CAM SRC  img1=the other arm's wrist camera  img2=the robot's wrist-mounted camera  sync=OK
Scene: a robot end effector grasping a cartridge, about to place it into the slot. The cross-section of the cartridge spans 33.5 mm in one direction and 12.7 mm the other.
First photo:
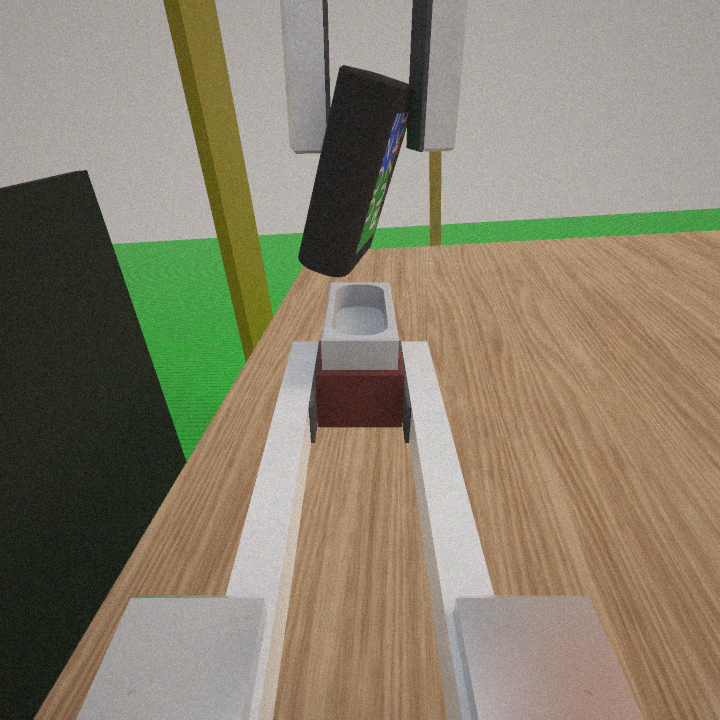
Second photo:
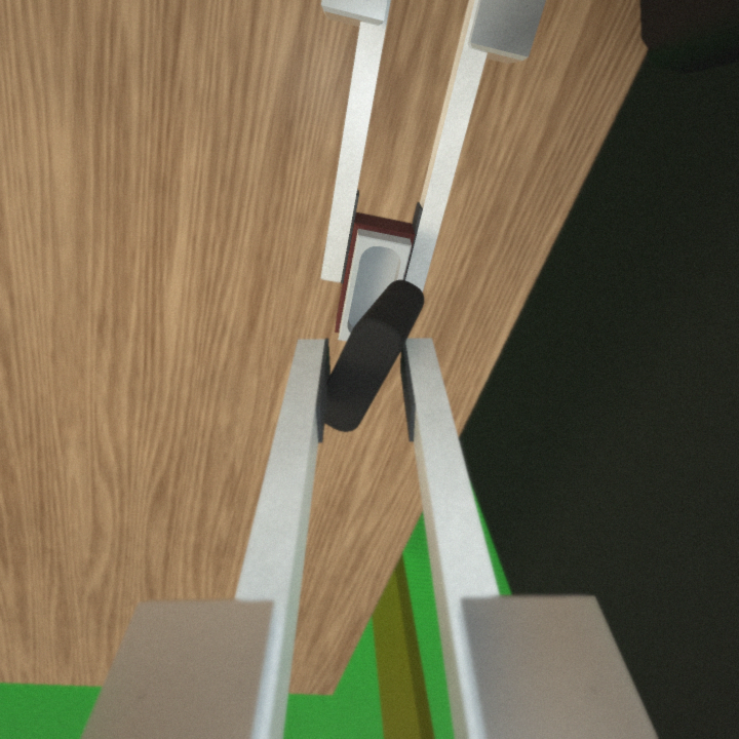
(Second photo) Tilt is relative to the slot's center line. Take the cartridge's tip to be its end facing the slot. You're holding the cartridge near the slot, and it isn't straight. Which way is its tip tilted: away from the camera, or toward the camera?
away
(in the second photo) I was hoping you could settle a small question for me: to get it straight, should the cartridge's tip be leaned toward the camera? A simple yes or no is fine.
Yes
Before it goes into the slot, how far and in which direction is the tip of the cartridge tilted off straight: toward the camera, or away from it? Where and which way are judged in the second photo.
9° away from the camera
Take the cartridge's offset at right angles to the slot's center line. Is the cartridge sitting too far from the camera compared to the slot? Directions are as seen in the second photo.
Yes
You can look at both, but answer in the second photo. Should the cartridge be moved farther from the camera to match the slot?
No
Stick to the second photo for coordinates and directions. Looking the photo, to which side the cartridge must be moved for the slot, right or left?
Left
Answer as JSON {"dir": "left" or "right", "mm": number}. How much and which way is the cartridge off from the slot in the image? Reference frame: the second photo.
{"dir": "right", "mm": 4}
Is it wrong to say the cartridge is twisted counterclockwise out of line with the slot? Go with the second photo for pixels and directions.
Yes
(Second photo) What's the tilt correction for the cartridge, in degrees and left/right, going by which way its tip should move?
14° left
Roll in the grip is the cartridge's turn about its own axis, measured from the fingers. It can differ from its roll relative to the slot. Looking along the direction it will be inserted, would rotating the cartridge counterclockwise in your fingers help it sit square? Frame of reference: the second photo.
Yes
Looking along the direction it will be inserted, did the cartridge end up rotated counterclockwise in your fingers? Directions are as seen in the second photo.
No
